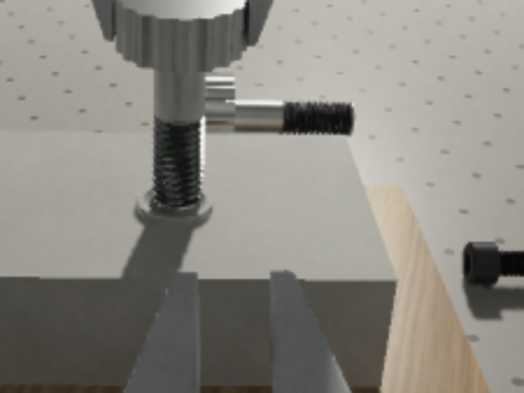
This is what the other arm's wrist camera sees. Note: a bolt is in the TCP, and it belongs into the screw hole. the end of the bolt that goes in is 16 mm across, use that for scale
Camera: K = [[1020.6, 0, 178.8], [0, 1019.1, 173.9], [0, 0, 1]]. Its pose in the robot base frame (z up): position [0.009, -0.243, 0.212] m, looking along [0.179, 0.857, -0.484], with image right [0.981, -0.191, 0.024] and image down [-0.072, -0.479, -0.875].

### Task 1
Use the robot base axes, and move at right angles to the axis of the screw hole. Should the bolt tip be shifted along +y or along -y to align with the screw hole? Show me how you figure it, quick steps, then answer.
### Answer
Move right ≈ -0.8 mm, along [0.98, -0.20, 0.00]
Move to the far side ≈ 2.0 mm, along [0.20, 0.98, 0.00]
y: -0.8 × -0.2 + 2.0 × 0.98 = 2.1 mm
=> +y
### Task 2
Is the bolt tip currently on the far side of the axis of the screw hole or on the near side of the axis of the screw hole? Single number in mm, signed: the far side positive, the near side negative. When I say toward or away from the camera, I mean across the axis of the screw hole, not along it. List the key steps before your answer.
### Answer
Tip at (177, 198), screw hole at (174, 199)
Gap along the axis ≈ 1.7 mm
Pushed straight in, it lands at (177, 202)
Its miss has a component of 3.1 px to the near side
Scale that way ≈ 1.59 px/mm
Offset = 3.1 / 1.59 = 1.9 mm
=> -1.9
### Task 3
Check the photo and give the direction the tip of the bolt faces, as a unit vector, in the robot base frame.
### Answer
[0.01, 0.03, -1.00]
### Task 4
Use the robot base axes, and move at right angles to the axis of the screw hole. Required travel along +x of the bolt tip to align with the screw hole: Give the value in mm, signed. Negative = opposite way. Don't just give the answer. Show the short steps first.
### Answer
Move right ≈ -0.8 mm, along [0.98, -0.20, 0.00]
Move to the far side ≈ 2.0 mm, along [0.20, 0.98, 0.00]
x: -0.8 × 0.98 + 2.0 × 0.2 = -0.4 mm
=> -0.4
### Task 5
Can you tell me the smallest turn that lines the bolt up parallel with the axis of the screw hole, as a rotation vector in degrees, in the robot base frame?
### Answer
[-2, 1, 0]
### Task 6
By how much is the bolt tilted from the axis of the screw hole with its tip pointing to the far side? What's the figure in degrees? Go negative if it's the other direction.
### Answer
2
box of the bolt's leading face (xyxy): [154, 186, 200, 210]
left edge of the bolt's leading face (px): (154, 197)
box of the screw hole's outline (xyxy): [149, 187, 200, 212]
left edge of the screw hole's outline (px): (149, 198)
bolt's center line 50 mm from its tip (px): (180, 53)
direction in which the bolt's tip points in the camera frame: [-0.02, 0.86, 0.51]
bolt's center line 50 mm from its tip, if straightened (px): (181, 51)
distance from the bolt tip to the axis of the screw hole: 2.1 mm
